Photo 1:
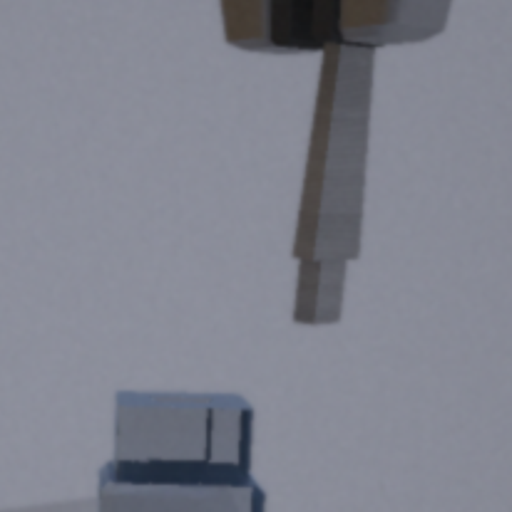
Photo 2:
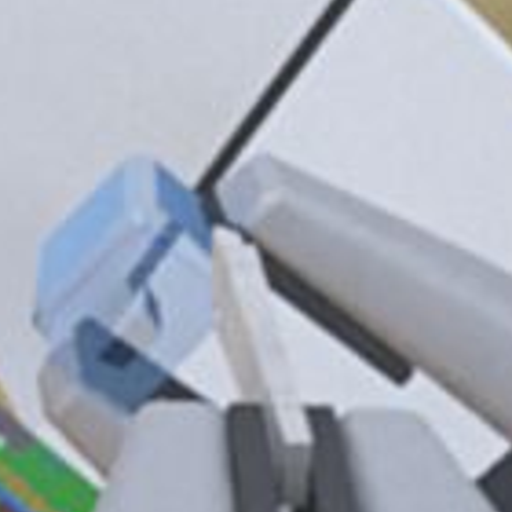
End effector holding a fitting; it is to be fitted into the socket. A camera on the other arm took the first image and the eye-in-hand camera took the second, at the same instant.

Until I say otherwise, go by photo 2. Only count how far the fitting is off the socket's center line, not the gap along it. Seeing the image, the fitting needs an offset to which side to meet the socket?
The left
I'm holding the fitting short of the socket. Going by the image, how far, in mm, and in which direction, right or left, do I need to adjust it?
8.0 mm, left
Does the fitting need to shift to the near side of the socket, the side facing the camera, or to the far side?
far
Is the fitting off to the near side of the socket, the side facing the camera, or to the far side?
near
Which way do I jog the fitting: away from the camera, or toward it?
away
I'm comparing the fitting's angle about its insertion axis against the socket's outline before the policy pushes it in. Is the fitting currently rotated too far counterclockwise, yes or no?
Yes.
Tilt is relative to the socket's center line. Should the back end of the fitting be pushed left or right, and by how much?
Left, 4°
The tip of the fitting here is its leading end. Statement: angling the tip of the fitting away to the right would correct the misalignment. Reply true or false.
true
